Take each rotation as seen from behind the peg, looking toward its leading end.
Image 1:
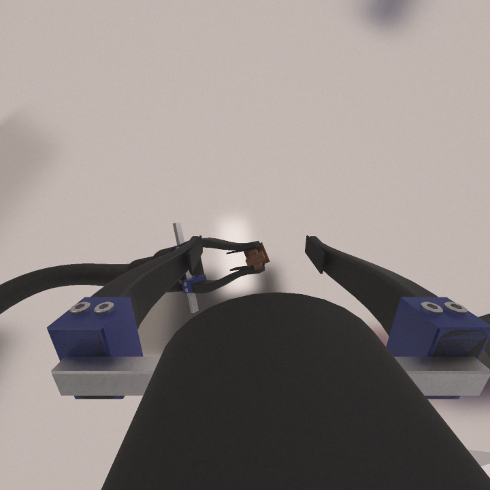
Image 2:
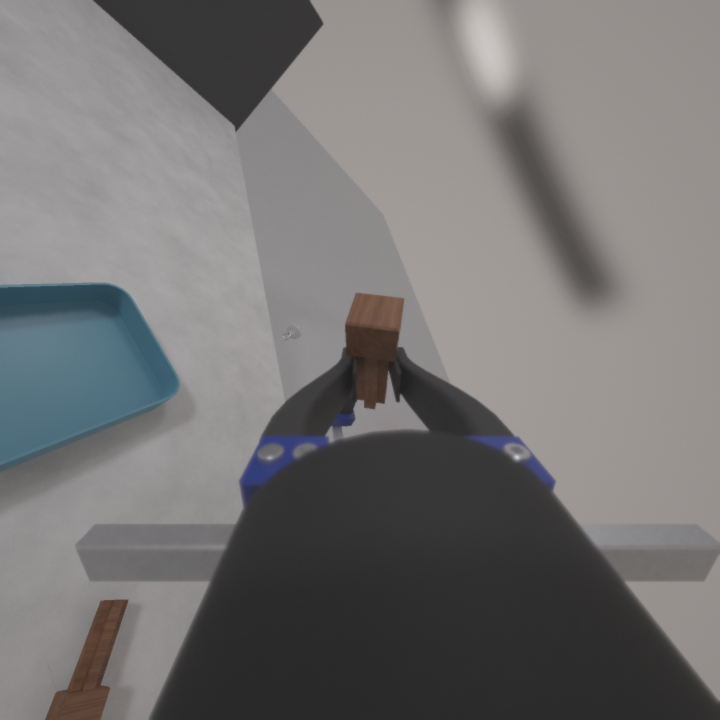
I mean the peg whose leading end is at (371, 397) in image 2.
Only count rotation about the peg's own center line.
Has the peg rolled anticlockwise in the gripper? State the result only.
No
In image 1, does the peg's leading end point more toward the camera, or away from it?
Toward
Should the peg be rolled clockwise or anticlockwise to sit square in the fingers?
Anticlockwise
